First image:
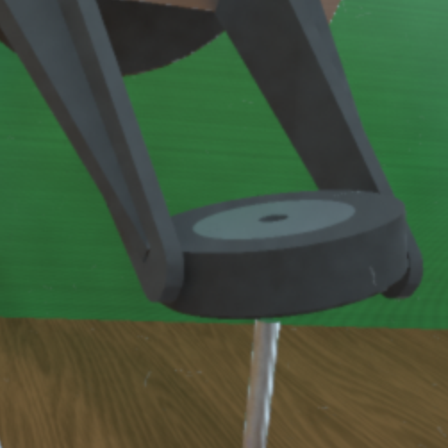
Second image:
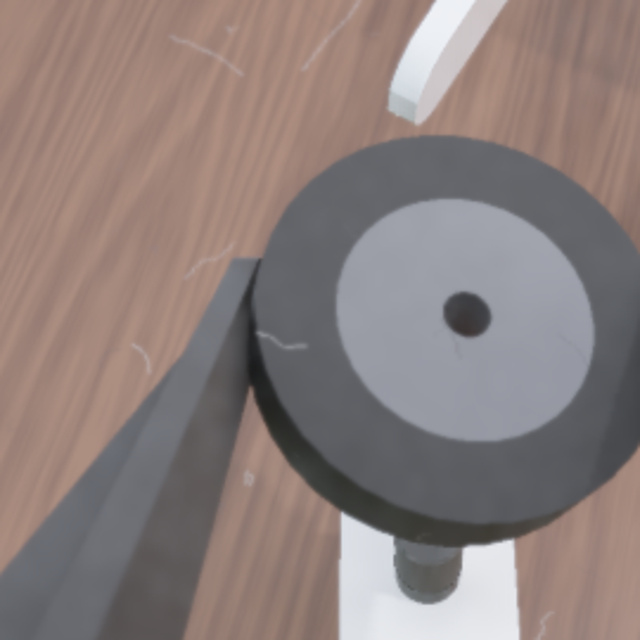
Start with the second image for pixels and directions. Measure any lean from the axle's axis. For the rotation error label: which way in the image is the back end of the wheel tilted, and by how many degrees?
Right, 13°

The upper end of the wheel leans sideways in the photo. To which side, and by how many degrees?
Right, 13°

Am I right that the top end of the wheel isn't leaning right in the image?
No

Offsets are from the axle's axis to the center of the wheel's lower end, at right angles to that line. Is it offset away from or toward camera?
Away

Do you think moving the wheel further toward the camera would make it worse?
No

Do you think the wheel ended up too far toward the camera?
No
